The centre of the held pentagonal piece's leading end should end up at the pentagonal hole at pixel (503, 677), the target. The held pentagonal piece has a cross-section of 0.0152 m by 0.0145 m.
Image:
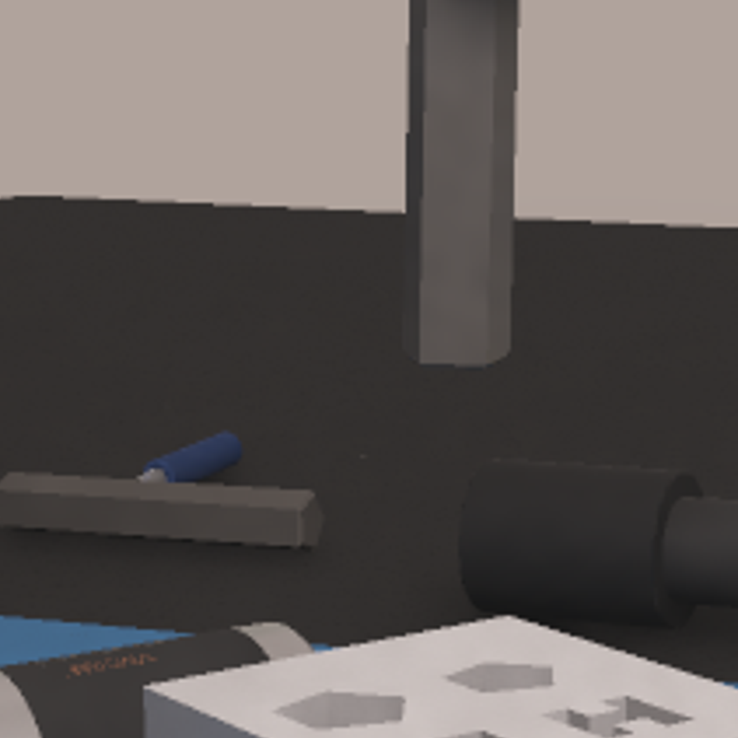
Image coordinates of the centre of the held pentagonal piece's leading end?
(454, 361)

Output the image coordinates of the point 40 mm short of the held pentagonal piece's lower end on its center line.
(461, 78)

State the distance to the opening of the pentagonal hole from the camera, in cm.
41.0 cm

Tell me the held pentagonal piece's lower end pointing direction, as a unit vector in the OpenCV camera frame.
[-0.01, 0.98, 0.20]

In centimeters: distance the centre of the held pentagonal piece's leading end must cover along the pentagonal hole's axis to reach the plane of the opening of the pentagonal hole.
4.38 cm

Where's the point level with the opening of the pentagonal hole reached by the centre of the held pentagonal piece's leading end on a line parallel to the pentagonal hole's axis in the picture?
(463, 662)

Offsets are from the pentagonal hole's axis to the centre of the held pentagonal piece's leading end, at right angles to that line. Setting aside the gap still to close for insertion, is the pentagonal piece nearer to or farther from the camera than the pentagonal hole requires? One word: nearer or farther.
farther

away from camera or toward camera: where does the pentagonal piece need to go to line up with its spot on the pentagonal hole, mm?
toward camera, 8.2 mm

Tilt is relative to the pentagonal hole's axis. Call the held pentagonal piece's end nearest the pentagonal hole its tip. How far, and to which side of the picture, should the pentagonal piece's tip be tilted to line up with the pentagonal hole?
3° to the right

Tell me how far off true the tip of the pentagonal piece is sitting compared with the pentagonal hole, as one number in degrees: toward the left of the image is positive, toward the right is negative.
3°

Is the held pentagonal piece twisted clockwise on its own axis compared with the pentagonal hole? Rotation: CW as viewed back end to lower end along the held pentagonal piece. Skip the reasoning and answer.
yes

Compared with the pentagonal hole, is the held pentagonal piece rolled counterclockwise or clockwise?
clockwise

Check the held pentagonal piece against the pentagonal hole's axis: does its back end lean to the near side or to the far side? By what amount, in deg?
near side, 3°

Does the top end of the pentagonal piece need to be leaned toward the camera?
No

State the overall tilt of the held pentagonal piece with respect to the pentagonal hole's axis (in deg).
4°
